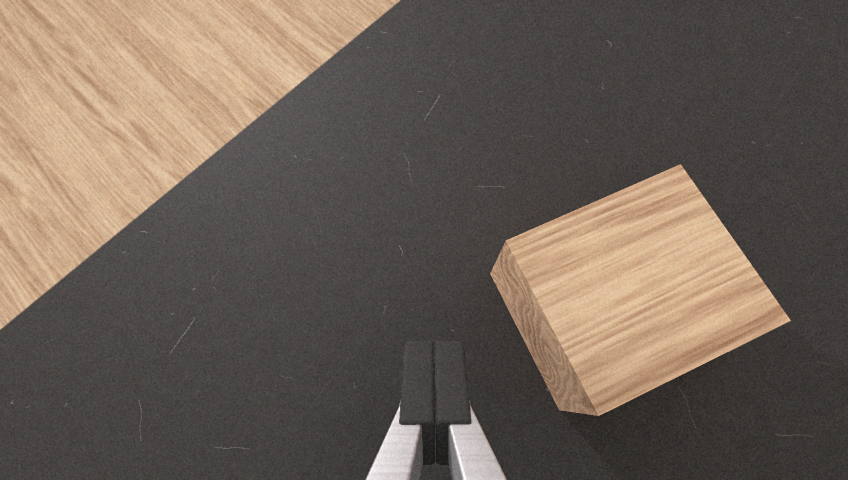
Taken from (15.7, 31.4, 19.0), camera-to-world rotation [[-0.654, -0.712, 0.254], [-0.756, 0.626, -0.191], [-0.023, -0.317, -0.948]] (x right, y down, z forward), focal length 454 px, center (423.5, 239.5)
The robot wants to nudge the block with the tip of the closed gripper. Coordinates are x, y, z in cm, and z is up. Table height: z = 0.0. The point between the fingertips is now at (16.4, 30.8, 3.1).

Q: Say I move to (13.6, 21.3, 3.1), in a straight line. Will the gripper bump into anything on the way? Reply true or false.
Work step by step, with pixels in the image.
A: Path of the gripper's tip: (434, 360) to (683, 245)
Height above the table: 3.1 cm to 3.1 cm
After 2.7 cm, a finger hits the block at (535, 309).
Answer: true

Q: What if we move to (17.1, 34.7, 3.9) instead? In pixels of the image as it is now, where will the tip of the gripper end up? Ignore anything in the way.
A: (323, 430)

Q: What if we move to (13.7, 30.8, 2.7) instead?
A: (489, 426)

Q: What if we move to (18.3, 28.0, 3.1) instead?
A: (456, 268)

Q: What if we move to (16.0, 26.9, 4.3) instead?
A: (531, 288)

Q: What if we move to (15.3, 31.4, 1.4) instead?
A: (440, 399)

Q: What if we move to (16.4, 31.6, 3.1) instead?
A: (416, 377)
